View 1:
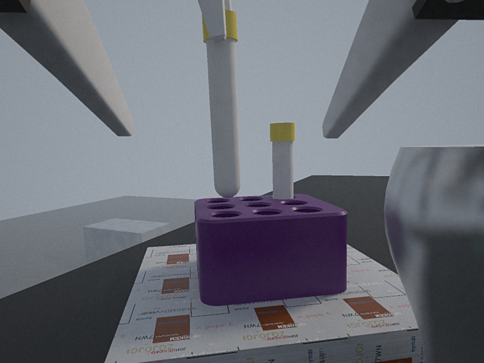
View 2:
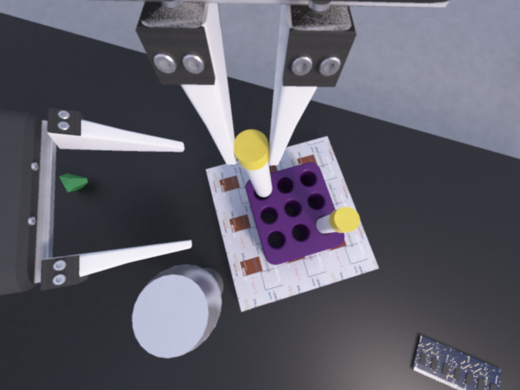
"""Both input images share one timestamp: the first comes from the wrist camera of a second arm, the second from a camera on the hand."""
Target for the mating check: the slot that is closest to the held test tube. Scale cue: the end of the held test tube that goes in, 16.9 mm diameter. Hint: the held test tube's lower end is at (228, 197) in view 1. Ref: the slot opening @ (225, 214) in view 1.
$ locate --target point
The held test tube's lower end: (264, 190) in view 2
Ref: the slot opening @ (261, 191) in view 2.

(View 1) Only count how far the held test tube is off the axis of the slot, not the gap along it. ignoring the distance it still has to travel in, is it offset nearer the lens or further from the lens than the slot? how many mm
further from the lens, 2.1 mm
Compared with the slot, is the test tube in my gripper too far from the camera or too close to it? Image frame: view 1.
It's too far from the camera.
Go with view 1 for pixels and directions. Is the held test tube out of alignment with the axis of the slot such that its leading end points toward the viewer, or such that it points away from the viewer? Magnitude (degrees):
Away, 5°
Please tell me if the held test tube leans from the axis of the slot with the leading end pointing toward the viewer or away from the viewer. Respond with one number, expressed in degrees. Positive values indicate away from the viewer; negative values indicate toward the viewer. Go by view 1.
5
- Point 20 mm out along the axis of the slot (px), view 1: (224, 182)
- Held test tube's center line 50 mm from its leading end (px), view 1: (224, 117)
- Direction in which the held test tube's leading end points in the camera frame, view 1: [0.04, 0.98, 0.20]
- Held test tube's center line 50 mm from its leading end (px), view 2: (259, 176)
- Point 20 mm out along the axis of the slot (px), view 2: (262, 186)
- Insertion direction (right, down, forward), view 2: [0.00, 0.21, 0.98]
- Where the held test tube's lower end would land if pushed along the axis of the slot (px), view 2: (264, 192)
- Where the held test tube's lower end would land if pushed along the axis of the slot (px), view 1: (228, 213)
